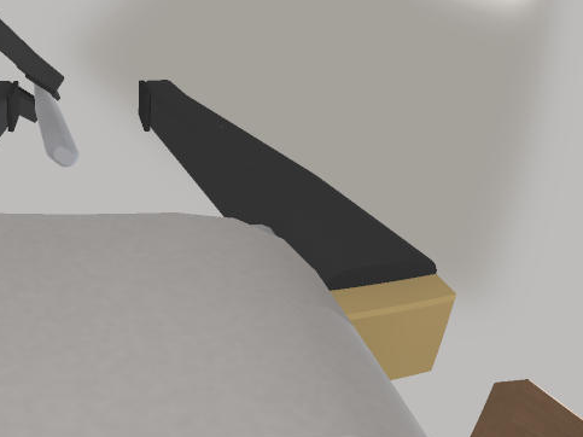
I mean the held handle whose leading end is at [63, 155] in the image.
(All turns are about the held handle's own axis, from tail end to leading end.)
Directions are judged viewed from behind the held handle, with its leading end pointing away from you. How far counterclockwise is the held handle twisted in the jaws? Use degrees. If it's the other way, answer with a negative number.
7.3
